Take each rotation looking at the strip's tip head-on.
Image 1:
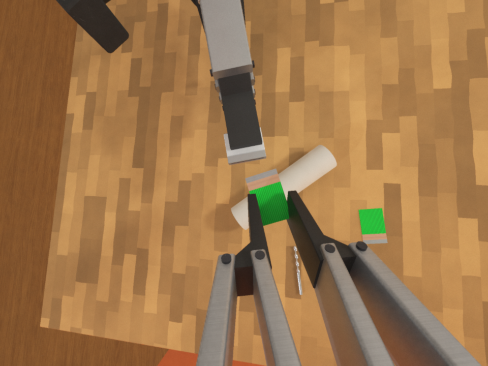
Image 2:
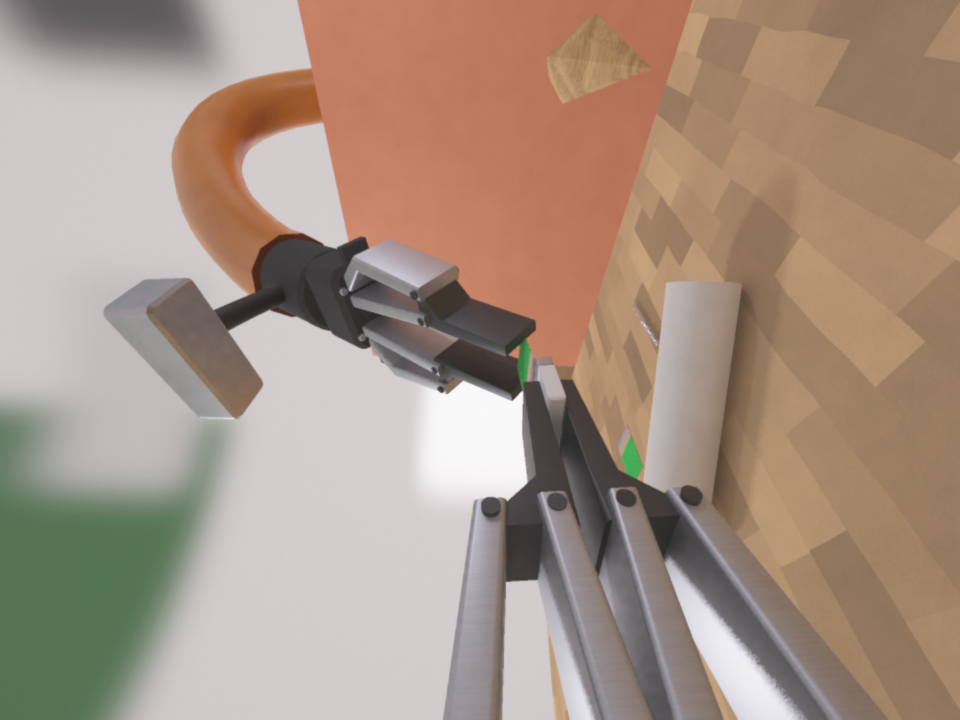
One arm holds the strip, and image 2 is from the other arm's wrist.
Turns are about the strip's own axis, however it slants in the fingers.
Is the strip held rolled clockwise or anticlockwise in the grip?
clockwise
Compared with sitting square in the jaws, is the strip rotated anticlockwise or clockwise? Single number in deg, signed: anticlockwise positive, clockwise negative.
-12
